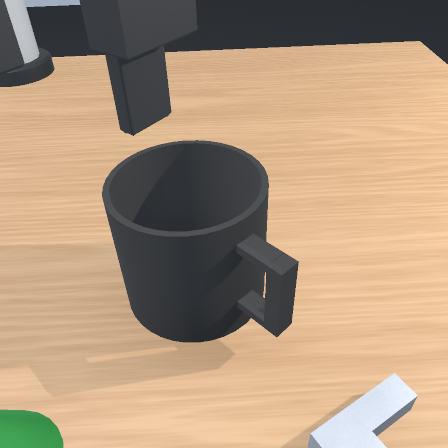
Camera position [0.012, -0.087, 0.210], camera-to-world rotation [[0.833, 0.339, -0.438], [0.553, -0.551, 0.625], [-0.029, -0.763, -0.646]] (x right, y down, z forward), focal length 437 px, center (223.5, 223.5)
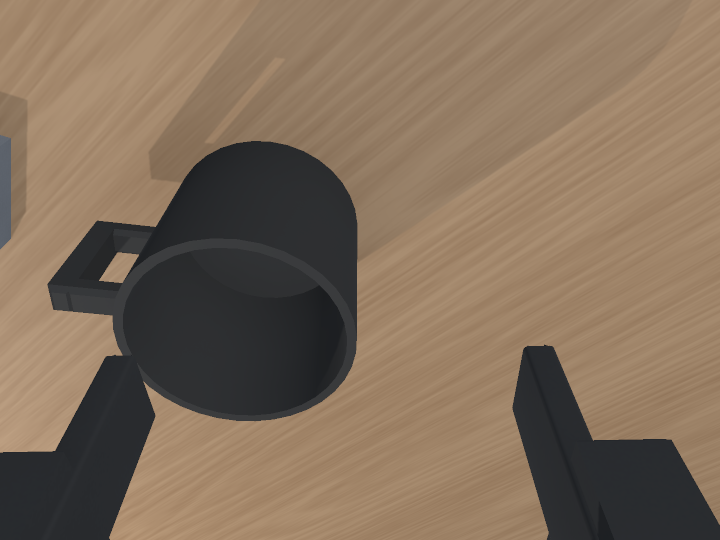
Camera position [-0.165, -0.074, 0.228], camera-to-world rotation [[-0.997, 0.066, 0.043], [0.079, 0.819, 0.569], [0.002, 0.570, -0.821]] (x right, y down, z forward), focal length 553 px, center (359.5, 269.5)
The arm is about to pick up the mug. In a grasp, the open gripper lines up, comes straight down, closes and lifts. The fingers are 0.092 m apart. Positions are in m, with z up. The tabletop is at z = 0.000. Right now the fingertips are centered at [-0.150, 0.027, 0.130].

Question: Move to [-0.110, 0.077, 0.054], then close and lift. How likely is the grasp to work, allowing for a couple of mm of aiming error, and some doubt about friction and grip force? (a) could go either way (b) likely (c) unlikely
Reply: b
